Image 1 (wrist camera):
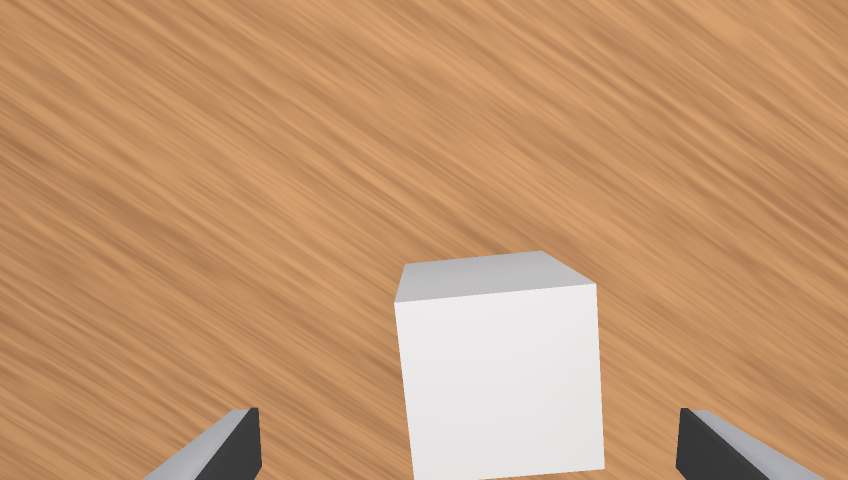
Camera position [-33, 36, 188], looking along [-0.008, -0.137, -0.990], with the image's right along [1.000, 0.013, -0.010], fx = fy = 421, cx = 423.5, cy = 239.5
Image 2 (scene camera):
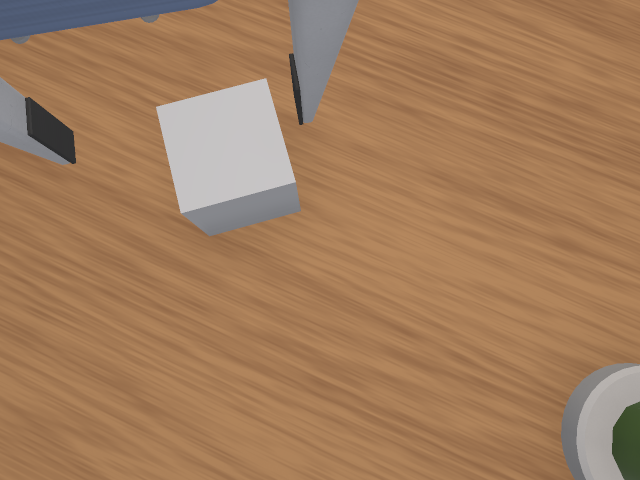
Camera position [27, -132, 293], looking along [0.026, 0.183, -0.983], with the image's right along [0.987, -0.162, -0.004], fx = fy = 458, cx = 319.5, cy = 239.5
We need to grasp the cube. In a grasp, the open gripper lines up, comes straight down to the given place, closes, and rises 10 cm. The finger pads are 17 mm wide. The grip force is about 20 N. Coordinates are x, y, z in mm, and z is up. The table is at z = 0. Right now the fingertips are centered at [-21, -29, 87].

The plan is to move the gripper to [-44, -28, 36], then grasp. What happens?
A finger hits the cube on the way in.

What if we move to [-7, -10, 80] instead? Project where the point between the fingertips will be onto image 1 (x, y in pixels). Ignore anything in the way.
[522, 353]

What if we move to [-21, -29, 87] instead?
[471, 436]

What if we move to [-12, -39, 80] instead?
[499, 454]
